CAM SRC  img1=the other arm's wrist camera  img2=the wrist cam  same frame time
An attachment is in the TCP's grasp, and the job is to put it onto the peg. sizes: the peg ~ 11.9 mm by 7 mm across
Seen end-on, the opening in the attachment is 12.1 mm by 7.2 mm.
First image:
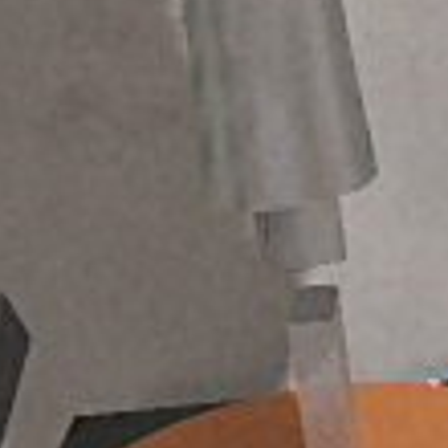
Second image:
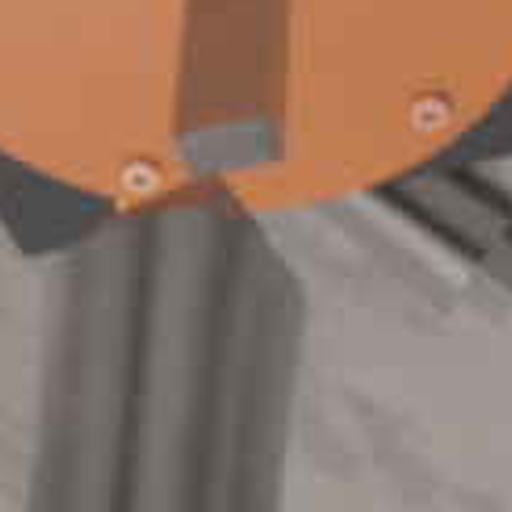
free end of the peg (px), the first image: [312, 298]
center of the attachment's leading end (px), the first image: [301, 248]
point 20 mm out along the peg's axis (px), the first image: [296, 178]
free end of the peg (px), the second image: [227, 156]
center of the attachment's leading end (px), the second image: [183, 228]
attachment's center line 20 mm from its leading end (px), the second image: [169, 360]
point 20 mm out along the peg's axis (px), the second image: [218, 280]
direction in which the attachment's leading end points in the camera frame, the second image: [0.01, -0.82, 0.57]
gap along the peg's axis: 10.6 mm
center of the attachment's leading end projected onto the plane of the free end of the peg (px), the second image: [189, 164]
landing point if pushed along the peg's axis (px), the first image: [310, 312]

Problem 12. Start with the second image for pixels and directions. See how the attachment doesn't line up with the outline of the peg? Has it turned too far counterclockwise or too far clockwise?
counterclockwise

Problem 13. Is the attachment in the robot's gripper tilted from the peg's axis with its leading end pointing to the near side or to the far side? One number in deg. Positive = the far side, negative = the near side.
1

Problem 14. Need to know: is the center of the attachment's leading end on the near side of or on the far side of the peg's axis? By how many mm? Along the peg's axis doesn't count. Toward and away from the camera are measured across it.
far side, 1.9 mm

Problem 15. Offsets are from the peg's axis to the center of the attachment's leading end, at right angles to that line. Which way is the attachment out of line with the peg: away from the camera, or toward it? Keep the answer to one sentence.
It is out of line away from the camera.

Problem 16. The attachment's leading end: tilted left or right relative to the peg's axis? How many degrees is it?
0 deg
